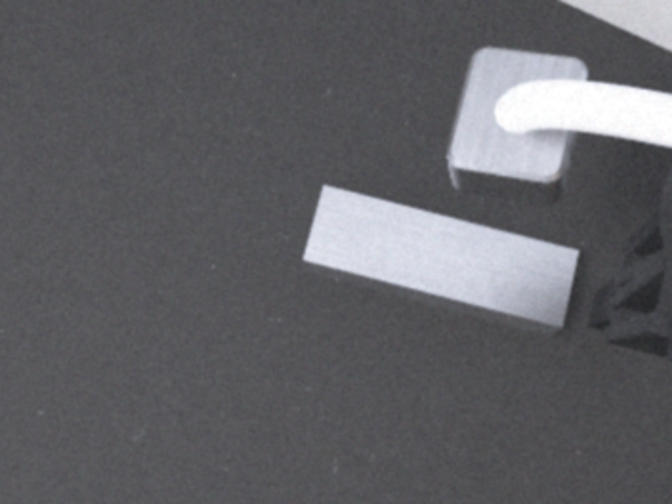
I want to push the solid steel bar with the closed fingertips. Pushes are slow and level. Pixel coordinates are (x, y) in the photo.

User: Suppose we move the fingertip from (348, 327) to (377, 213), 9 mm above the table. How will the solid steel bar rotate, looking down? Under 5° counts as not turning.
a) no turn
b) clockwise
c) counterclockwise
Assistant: b
